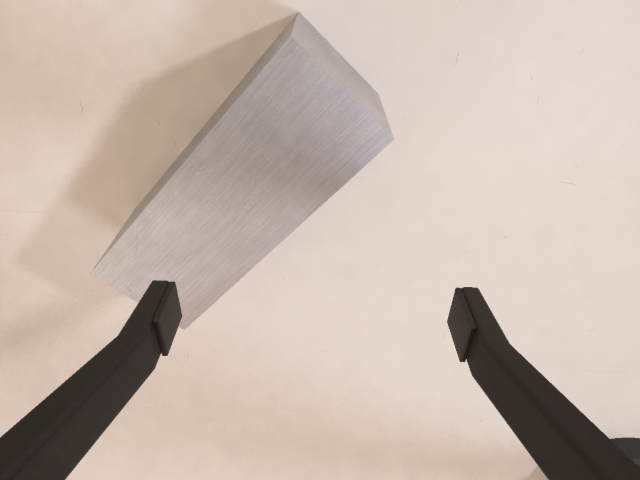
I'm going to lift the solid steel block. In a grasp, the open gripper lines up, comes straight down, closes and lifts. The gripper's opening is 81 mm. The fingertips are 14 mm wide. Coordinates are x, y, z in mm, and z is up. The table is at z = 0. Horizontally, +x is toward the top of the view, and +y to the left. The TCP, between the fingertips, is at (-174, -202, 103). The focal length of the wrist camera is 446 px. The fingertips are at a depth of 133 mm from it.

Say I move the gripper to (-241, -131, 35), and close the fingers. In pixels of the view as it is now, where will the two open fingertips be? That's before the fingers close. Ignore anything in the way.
(99, 306) and (258, 309)

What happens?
A finger catches its edge, and pushes it aside.
